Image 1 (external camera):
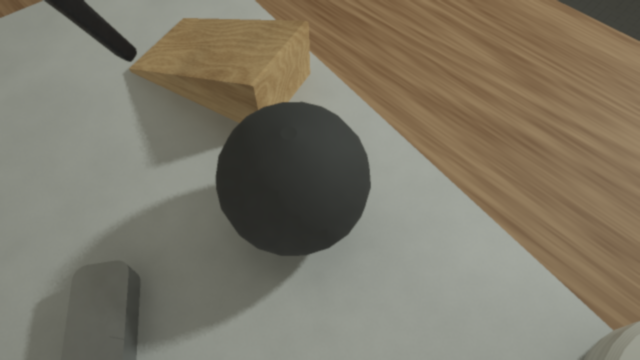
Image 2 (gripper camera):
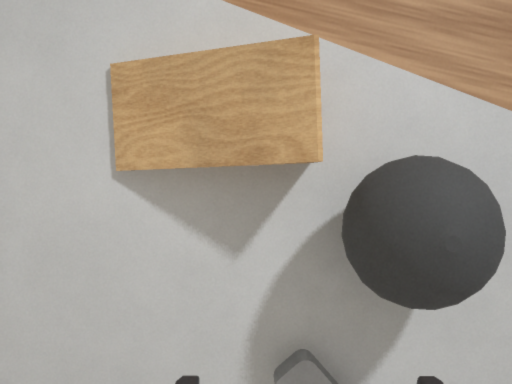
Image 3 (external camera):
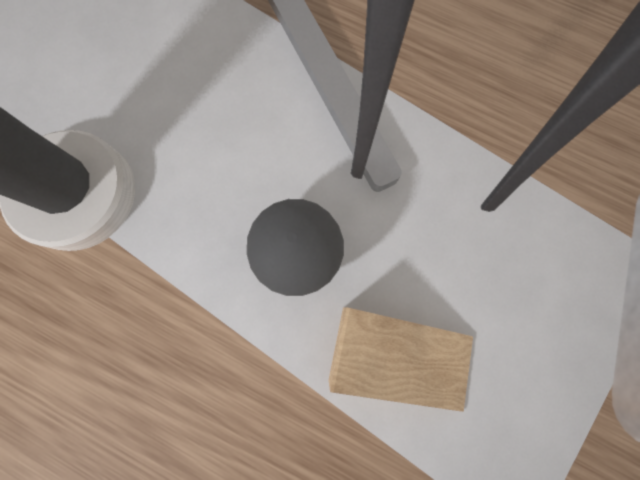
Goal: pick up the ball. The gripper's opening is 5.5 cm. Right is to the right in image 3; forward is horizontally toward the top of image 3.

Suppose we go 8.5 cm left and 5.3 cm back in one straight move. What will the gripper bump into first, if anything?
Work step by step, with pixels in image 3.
Path of the gripper's tip: (421, 191) to (228, 310)
Height above the table: 11.0 cm to 11.0 cm
Nothing is in the way.
Answer: Nothing
